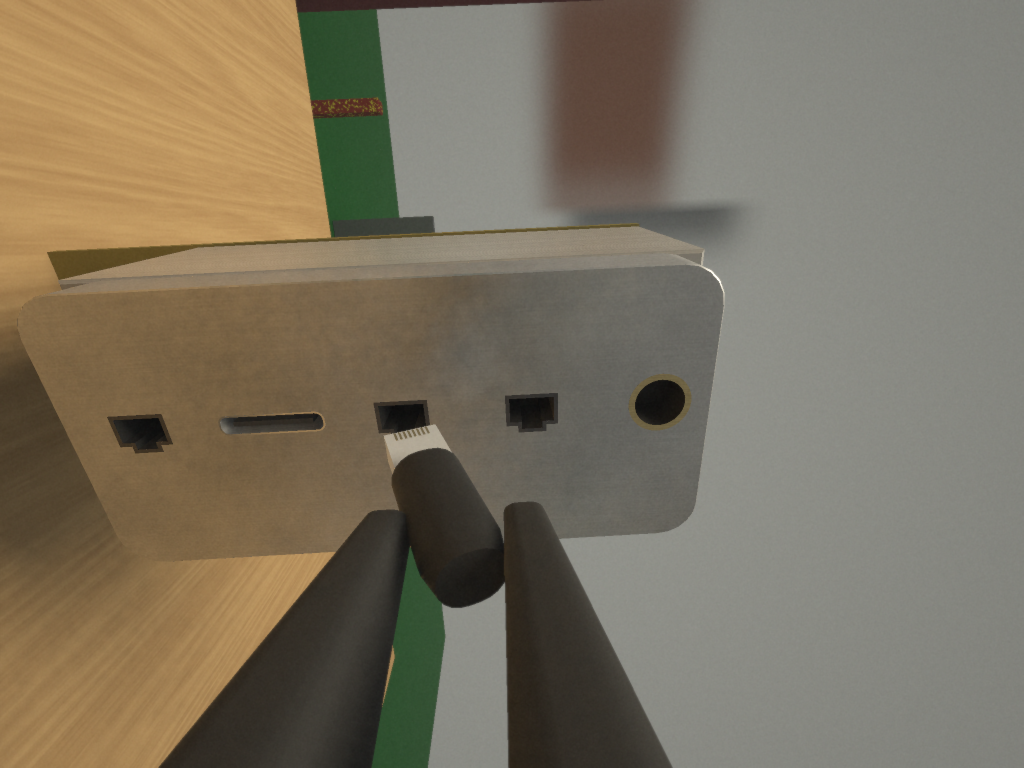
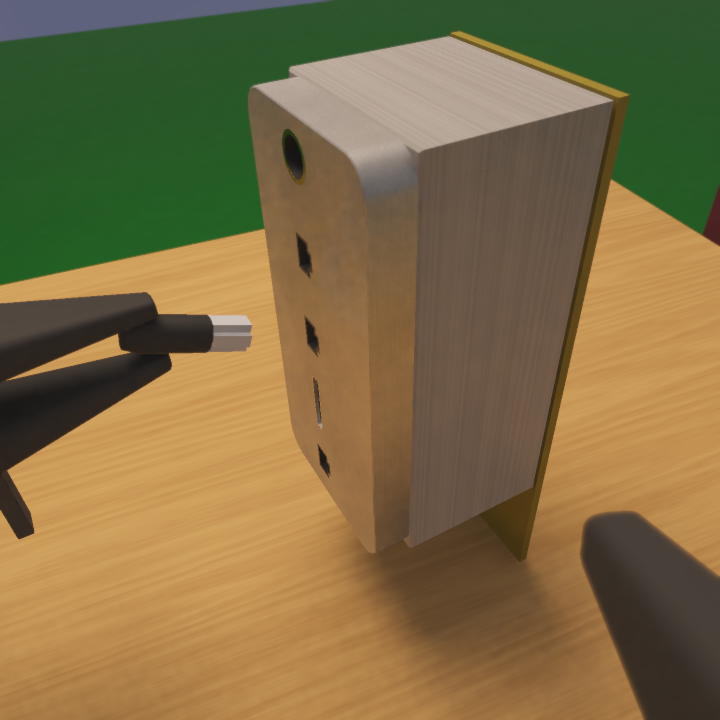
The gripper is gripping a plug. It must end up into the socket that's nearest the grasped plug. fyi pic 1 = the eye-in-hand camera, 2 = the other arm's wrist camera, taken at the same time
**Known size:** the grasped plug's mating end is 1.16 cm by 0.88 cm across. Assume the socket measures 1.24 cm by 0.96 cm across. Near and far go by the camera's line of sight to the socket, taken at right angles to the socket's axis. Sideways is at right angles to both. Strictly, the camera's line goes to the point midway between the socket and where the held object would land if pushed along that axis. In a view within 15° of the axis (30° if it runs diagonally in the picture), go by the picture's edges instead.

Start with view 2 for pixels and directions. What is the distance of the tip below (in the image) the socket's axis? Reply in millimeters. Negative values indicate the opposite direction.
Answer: -9
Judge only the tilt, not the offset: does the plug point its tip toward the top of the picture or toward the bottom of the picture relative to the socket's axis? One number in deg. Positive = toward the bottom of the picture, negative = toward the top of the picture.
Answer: +17
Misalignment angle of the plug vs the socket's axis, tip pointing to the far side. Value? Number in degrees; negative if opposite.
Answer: +12
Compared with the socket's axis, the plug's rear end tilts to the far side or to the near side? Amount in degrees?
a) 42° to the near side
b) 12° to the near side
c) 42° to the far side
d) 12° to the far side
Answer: b
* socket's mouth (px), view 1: (402, 416)
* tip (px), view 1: (411, 442)
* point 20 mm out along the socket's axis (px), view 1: (387, 455)
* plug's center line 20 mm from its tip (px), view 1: (432, 488)
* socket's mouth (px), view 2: (311, 336)
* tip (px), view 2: (246, 333)
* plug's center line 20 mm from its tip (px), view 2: (194, 333)
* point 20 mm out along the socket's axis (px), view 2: (263, 352)
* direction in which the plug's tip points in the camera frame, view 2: [0.84, -0.02, 0.54]
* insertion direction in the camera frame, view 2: [0.88, -0.33, 0.35]
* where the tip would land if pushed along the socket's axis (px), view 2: (303, 314)
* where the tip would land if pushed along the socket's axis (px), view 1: (425, 397)
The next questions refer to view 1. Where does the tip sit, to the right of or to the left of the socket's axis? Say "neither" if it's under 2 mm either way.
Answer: right
